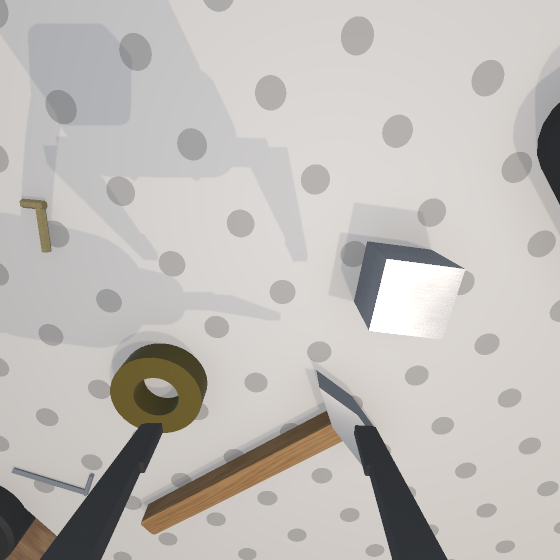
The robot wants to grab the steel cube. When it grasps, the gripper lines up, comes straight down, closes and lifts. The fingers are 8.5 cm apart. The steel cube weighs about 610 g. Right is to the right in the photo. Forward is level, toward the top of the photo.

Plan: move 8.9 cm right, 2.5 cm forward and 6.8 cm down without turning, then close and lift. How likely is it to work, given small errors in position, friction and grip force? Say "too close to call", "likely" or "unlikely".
likely

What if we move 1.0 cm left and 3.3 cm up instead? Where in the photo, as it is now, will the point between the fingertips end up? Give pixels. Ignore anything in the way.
(223, 499)

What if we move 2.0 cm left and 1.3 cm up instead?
(207, 451)

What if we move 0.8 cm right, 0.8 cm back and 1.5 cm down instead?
(276, 418)

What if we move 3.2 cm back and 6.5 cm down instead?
(266, 392)

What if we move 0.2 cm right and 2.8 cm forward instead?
(261, 373)

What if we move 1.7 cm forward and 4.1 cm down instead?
(263, 346)

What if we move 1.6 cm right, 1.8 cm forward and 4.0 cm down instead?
(292, 345)
